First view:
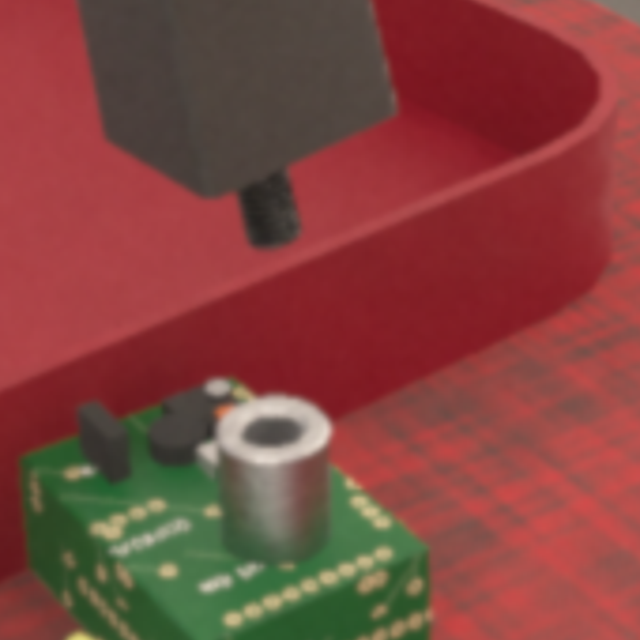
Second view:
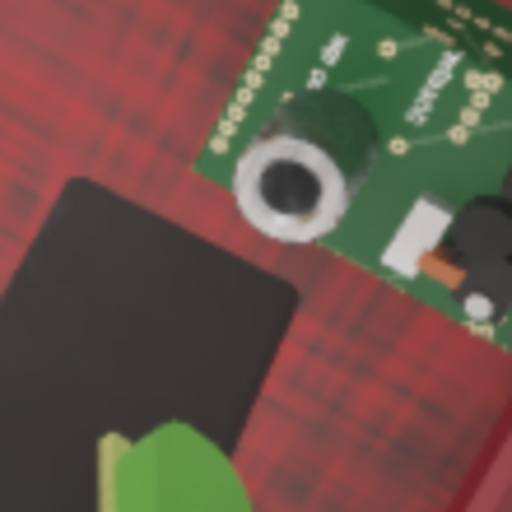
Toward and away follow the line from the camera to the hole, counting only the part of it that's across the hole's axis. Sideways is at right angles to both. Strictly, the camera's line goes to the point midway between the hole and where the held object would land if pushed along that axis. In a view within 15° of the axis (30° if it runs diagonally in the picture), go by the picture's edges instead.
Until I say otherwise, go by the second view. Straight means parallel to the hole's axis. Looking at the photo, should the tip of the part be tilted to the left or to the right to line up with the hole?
To the right.
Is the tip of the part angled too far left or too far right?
Too far left
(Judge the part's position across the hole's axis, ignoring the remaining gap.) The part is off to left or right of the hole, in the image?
Left
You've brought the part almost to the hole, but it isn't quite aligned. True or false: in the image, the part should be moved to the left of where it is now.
False
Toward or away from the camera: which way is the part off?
Toward the camera
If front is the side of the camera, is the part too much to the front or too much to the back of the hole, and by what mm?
Too much to the front, 1.6 mm.
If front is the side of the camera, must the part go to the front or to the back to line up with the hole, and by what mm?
To the back, 1.6 mm.
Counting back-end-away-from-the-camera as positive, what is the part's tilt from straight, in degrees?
-8 degrees
